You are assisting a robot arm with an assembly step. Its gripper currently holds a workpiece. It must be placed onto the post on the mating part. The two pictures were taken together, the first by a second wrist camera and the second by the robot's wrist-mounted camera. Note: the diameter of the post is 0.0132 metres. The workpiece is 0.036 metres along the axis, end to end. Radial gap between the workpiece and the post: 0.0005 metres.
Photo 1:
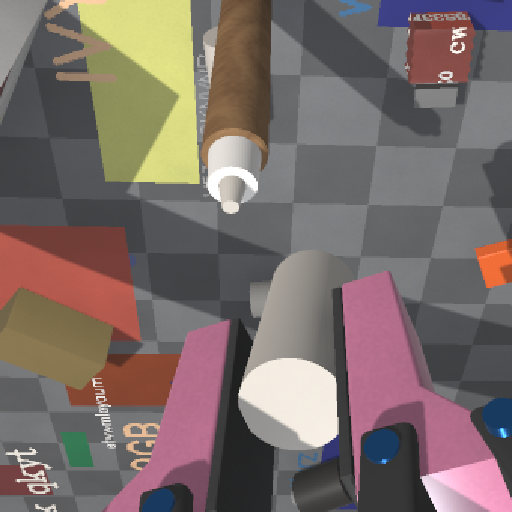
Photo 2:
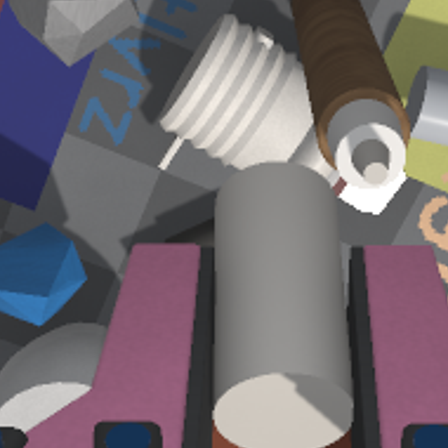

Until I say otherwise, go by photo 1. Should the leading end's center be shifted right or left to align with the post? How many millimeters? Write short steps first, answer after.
Leading end at (314, 287), post at (230, 207)
Gap along the axis ≈ 25.0 mm
Pushed straight on, it lands at (310, 202)
Its miss has a component of 79.3 px right
Scale that way ≈ 4.39 px/mm
Offset = 79.3 / 4.39 = 18.1 mm
Answer: left, 18.1 mm
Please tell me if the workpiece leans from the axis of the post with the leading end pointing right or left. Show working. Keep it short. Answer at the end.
Leading end at (314, 287)
30 mm back along its center line: (297, 380)
If it were straight, that would be at (320, 424)
The difference has a component of 25.2 px left
At about 6.02 px/mm, that's 25.2 / 6.02 = 4.2 mm
Its back end leans asin(4.2 / 30) = 8° that way, so its leading end points right
Answer: right
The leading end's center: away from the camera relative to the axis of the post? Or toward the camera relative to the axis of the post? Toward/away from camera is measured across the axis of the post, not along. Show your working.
Photo 1: leading end at (314, 287), post at (230, 207)
Photo 2: leading end at (275, 204), post at (375, 173)
Let g be the gap along the axis, d the offset away from photo 1's camera, and s the offset to the right in photo 1
s ≈ 18.1 mm
In photo 1 it looks 14.9 mm out along the axis: 0.69 g + 0.72 d - 0.06 s = 14.9
In photo 2 it looks 0.0 mm out along the axis: 0.39 g - 0.69 d - 0.61 s = 0.0
Solving: g = 25.1 mm, d = -1.8 mm
Answer: toward
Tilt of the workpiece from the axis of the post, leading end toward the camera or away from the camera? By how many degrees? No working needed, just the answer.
away, 20°
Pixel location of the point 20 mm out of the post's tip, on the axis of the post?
(225, 273)
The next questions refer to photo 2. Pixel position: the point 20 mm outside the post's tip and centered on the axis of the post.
(391, 224)
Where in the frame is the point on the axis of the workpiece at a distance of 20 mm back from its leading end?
(280, 313)
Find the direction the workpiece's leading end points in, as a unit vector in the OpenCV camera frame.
[-0.01, -0.76, 0.65]
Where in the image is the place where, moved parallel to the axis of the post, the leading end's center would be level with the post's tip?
(270, 142)
